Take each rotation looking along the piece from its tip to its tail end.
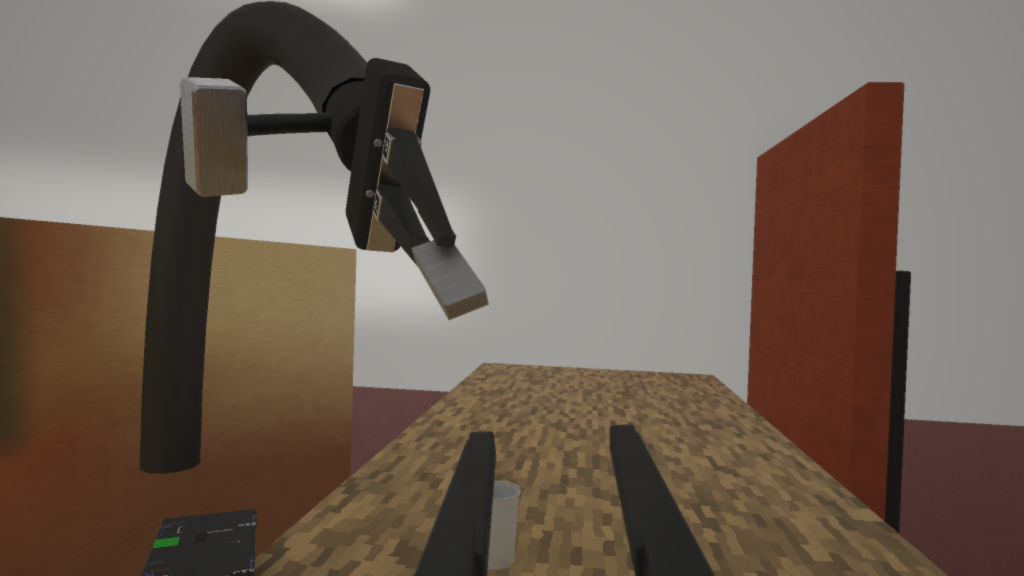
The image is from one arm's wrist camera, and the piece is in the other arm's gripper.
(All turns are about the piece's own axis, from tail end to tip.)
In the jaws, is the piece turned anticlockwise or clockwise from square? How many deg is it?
25.6 degrees anticlockwise

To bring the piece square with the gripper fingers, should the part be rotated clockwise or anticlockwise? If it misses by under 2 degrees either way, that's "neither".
Clockwise
